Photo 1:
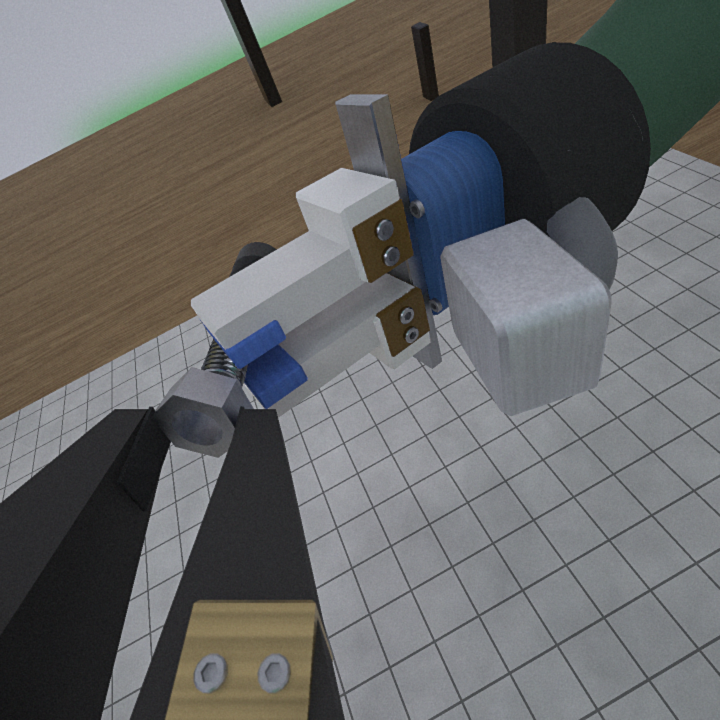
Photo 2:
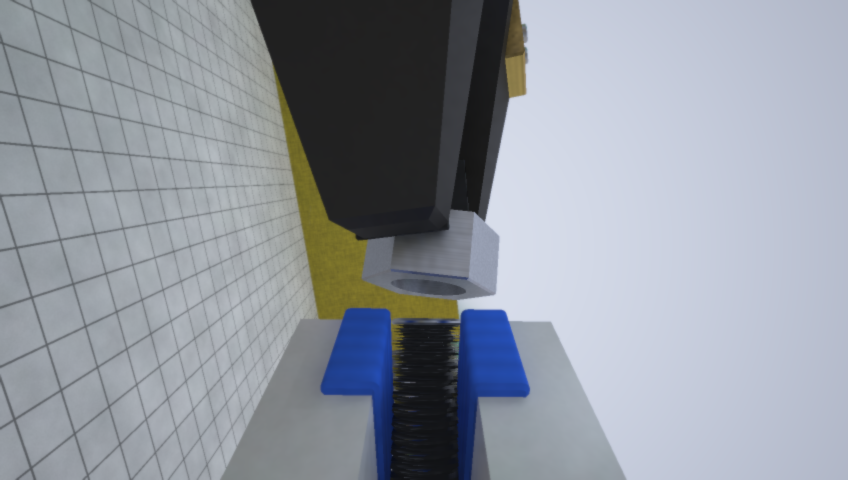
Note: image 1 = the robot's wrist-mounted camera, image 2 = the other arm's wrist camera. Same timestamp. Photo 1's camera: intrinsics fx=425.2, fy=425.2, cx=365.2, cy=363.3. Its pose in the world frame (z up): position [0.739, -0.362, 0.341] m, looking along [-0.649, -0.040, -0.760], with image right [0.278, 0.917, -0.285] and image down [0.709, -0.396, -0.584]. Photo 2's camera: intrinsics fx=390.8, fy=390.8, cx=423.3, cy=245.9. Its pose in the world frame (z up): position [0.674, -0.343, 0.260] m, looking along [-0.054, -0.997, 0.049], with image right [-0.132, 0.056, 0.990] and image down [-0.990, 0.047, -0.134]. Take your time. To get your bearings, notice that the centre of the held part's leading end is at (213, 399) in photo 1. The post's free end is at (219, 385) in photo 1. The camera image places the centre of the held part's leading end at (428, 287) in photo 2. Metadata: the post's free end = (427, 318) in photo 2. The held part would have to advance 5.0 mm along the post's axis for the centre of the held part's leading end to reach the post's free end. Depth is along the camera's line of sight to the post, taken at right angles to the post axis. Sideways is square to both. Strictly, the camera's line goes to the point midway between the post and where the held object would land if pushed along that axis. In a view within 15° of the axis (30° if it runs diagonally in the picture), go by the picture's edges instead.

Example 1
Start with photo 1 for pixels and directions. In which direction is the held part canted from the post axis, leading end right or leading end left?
right
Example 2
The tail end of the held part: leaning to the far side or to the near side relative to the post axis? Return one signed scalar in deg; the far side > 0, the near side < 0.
-1
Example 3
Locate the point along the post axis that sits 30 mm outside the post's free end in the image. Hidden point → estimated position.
(184, 485)
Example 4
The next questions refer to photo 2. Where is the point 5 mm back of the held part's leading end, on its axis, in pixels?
(431, 258)
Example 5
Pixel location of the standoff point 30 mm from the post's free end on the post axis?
(428, 145)
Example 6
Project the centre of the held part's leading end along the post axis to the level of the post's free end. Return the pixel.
(428, 318)
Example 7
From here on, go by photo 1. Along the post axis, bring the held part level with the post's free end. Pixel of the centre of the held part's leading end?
(218, 385)
